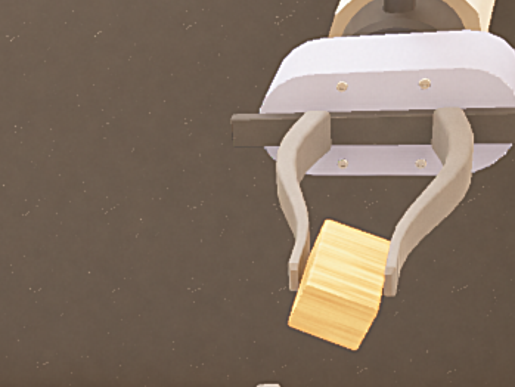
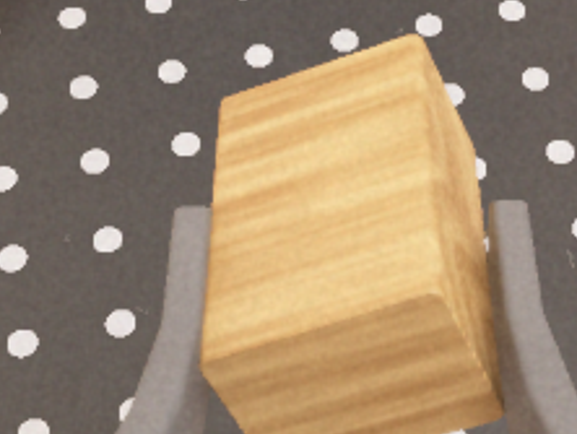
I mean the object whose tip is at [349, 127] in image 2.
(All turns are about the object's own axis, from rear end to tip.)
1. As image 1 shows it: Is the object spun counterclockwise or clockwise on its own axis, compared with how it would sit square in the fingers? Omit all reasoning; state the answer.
Clockwise
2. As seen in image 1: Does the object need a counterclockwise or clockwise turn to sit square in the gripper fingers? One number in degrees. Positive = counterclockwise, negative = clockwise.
22
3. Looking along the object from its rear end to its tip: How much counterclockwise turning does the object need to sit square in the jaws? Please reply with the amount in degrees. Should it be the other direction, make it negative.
-22
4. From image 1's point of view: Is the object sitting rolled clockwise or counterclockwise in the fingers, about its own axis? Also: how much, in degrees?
Clockwise, 22°
